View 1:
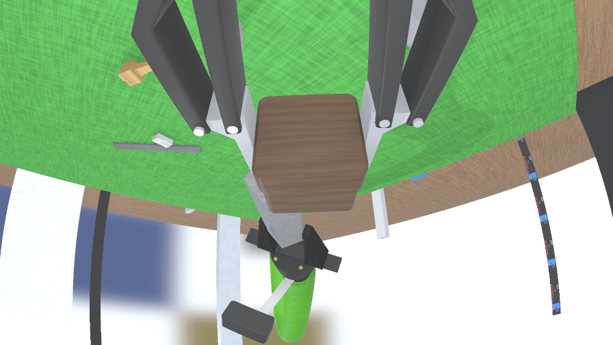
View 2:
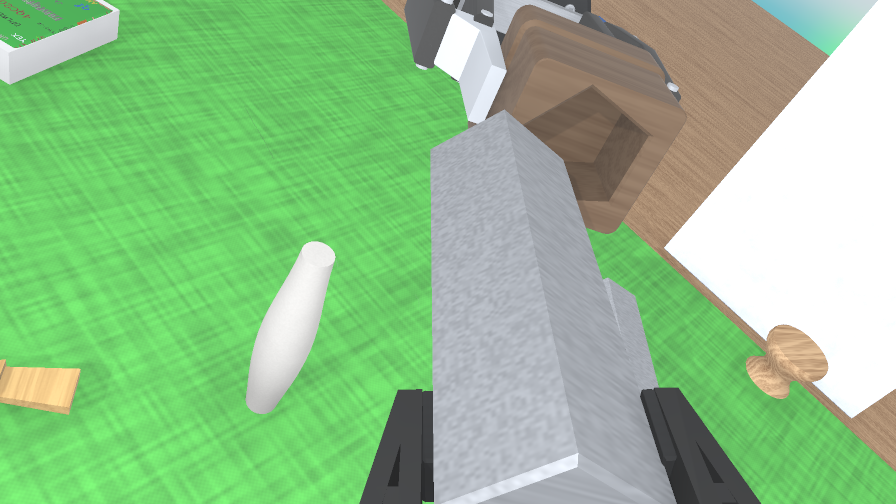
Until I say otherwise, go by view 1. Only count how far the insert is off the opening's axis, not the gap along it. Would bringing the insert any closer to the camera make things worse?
No
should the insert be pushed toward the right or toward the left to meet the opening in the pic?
toward the right
